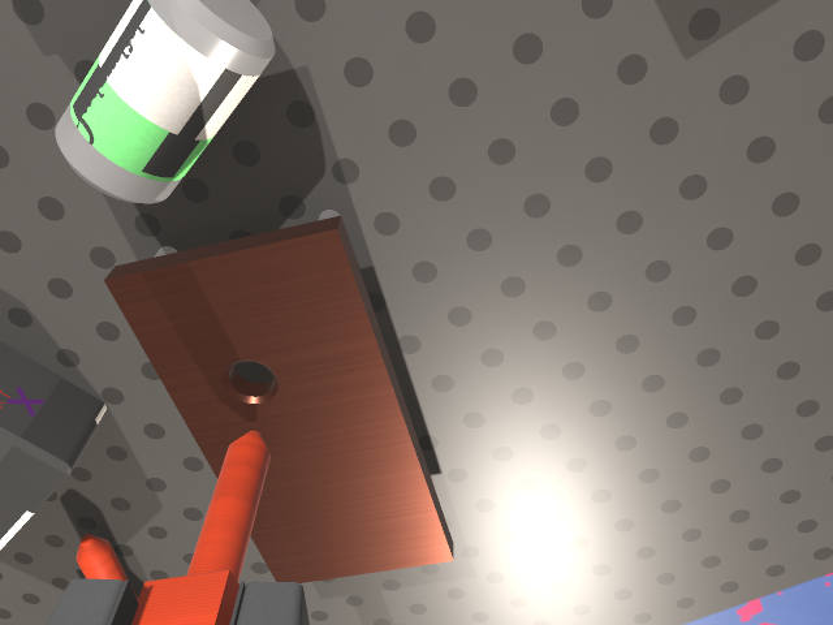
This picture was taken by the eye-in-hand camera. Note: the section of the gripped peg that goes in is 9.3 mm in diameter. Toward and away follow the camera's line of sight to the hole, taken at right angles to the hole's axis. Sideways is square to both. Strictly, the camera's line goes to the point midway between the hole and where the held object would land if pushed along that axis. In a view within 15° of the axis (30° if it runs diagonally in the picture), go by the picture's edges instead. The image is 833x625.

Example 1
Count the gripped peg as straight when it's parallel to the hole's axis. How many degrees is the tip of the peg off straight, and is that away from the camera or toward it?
2.5°, toward the camera

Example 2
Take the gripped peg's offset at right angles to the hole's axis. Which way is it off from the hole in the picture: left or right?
Right

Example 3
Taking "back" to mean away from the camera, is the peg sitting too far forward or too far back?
too far back

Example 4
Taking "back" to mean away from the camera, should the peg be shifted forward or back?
forward

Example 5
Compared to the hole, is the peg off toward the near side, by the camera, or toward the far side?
Toward the far side, 12.4 mm.
